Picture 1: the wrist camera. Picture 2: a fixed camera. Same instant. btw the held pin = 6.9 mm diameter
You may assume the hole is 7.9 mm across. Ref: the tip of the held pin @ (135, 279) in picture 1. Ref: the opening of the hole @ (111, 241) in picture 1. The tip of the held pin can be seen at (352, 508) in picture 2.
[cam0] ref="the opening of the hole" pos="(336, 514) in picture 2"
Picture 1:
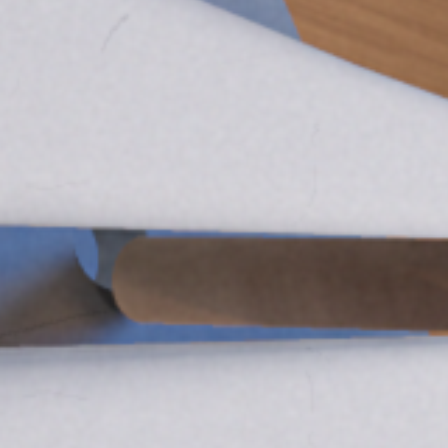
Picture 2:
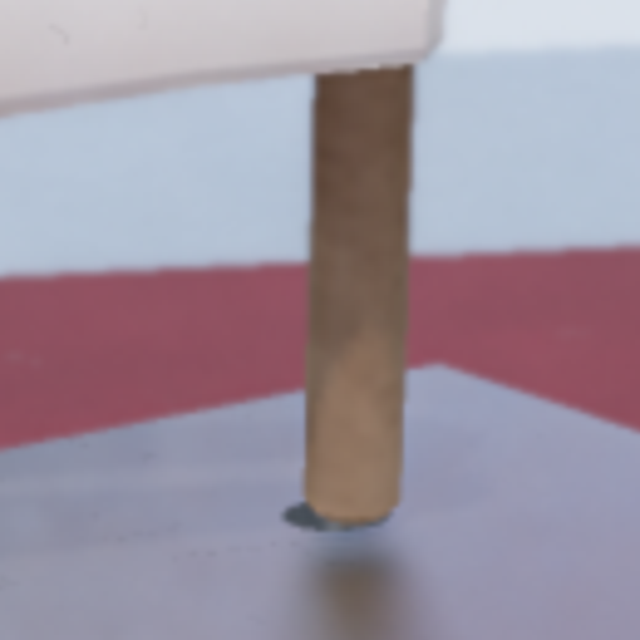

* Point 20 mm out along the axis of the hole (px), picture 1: (308, 200)
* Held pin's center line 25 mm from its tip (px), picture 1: (391, 284)
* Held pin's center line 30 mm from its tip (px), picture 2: (363, 102)
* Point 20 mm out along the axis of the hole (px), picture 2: (331, 240)
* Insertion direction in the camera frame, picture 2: [0.02, 0.94, 0.33]
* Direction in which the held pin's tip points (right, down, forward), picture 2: [-0.01, 0.88, 0.48]
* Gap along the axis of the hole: 1.4 mm
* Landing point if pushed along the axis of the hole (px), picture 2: (352, 527)
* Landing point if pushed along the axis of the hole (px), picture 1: (122, 282)
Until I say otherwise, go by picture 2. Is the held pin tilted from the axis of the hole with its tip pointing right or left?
Left
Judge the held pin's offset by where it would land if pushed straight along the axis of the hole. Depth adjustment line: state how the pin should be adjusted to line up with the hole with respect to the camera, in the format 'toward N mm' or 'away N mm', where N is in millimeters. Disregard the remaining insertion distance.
away 3.2 mm
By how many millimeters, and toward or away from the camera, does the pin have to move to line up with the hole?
3.2 mm away from the camera.
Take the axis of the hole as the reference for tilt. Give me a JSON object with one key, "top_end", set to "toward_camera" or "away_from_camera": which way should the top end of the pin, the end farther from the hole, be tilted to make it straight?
{"top_end": "away_from_camera"}
